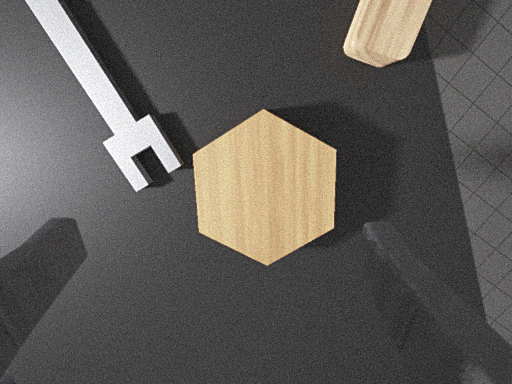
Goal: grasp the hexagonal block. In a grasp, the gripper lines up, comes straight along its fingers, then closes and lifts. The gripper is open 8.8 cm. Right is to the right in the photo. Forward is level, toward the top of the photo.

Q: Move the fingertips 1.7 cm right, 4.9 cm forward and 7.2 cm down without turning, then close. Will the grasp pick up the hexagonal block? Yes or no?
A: No
